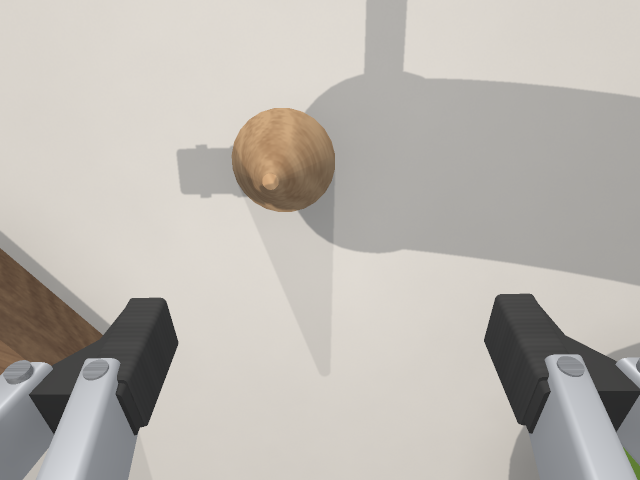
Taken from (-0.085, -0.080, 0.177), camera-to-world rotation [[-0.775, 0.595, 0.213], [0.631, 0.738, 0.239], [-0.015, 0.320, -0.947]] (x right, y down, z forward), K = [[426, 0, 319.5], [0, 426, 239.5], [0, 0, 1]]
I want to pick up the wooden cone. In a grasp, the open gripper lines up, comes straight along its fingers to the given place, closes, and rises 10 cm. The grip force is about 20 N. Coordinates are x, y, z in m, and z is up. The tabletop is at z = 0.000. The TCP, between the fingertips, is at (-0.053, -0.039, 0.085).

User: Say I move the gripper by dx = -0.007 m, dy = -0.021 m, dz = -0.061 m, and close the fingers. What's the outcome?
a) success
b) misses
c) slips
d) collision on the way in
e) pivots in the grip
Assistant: a
